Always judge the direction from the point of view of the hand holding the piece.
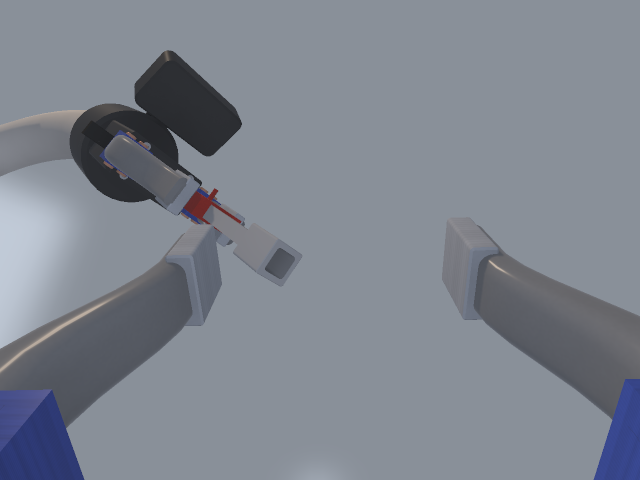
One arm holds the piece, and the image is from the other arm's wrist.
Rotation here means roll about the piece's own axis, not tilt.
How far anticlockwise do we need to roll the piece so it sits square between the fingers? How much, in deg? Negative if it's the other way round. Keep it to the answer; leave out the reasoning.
2
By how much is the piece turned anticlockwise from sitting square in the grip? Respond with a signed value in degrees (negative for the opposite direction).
-2
